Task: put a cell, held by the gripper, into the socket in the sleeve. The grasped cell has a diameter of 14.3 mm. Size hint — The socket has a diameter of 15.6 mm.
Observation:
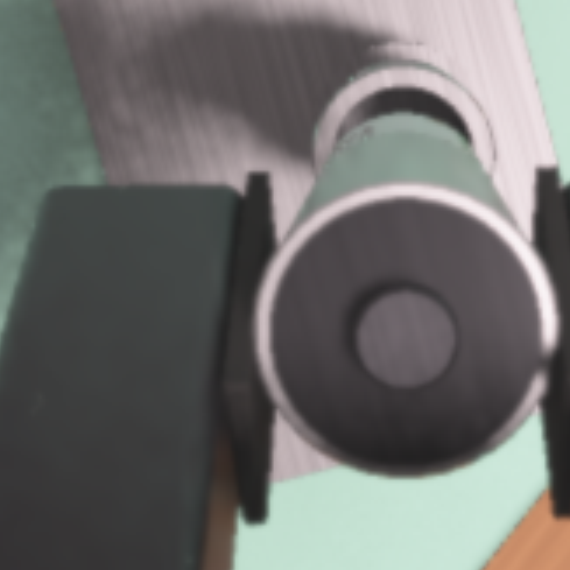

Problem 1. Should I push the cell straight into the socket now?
Yes. It's lined up and straight, so push it straight in.

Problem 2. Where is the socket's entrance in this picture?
(403, 156)

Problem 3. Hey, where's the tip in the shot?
(403, 198)

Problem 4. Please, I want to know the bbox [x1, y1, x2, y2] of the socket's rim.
[332, 85, 474, 227]

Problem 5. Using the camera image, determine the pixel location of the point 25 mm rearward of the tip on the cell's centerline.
(404, 247)

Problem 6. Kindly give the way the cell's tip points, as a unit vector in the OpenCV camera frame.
[0.01, -0.10, 1.00]

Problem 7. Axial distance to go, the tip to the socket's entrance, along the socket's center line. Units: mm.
Hard to tell when looking along the axis: roughly 25 to 41 mm. A look from the side would help.

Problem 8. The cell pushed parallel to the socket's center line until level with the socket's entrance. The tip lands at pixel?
(401, 160)

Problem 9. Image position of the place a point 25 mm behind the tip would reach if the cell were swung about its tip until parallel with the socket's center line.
(404, 245)

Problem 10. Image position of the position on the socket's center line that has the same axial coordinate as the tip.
(405, 194)
